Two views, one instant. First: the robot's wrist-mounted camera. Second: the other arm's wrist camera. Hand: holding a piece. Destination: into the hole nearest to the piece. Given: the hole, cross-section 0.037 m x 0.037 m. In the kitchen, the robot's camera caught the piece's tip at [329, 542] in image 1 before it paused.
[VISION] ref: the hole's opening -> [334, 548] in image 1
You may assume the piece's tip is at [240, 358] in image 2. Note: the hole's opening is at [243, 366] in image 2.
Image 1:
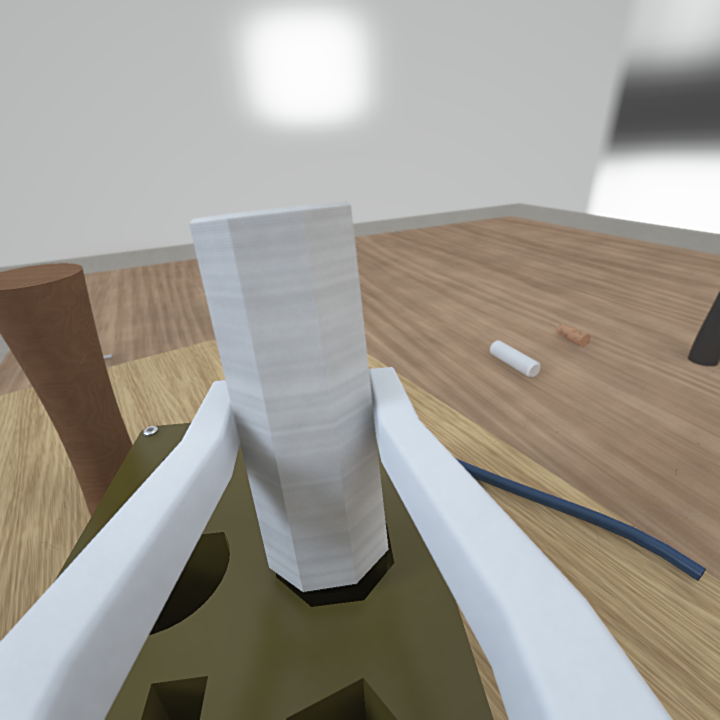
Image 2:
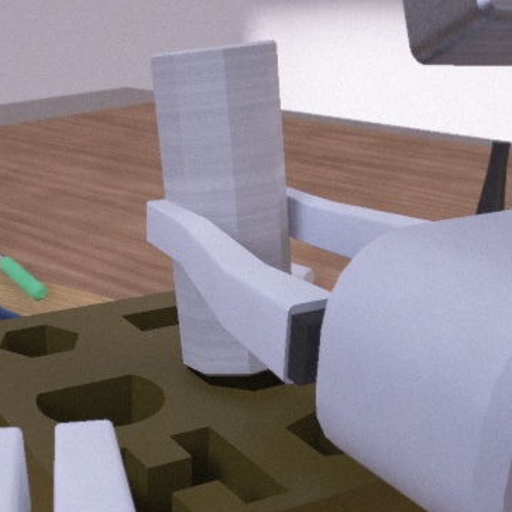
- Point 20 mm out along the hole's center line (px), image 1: [330, 504]
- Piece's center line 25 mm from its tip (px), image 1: [318, 477]
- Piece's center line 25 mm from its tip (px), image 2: [234, 288]
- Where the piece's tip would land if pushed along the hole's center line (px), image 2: [240, 367]
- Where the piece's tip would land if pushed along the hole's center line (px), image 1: [329, 549]
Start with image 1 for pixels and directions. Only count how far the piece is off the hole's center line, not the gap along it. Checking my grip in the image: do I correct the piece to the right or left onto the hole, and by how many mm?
Right, 1.5 mm
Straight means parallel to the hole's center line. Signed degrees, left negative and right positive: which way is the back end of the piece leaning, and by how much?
-3°
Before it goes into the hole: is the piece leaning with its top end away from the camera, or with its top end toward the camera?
away
